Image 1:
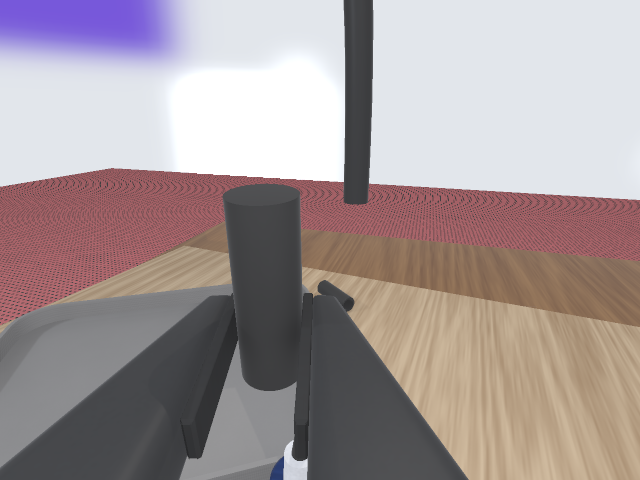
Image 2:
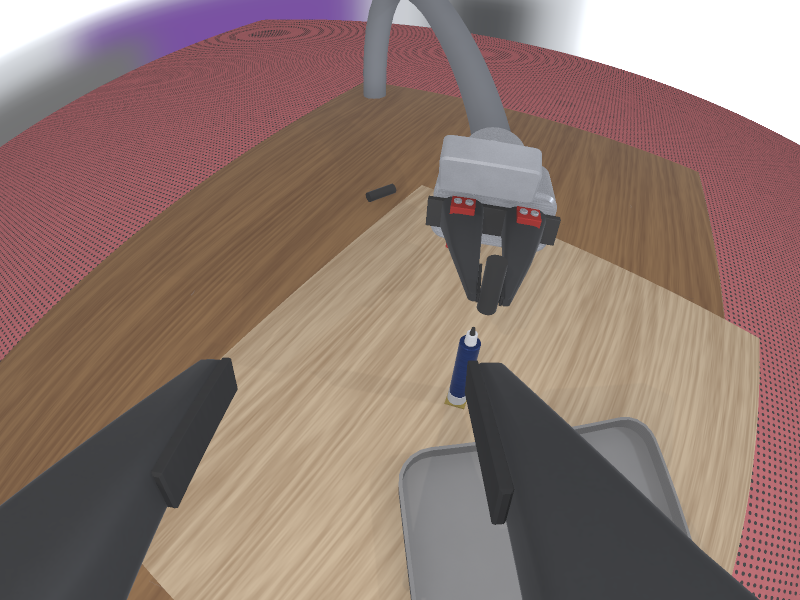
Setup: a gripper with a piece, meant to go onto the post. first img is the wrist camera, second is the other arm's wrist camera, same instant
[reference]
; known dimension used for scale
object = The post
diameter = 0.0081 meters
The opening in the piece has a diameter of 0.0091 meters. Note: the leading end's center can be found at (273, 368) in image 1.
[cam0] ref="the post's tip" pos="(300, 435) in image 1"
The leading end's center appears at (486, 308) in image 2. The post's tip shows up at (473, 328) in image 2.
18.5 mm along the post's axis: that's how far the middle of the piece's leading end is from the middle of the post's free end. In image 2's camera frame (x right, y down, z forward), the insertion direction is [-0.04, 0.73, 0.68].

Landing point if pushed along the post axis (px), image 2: (481, 329)
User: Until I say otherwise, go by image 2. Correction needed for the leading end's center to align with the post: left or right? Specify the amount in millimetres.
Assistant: 5 mm left
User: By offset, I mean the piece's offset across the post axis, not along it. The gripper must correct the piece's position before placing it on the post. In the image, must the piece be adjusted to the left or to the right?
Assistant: To the left
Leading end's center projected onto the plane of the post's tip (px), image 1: (277, 435)
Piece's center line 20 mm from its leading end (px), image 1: (267, 280)
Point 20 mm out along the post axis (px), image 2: (478, 305)
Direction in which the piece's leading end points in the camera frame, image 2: [-0.04, 0.74, 0.67]
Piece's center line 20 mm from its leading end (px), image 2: (492, 283)
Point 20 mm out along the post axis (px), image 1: (298, 363)
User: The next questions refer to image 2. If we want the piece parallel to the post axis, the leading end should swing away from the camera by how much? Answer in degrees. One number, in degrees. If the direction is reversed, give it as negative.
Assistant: +1
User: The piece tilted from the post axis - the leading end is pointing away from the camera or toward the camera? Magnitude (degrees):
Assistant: 1° toward
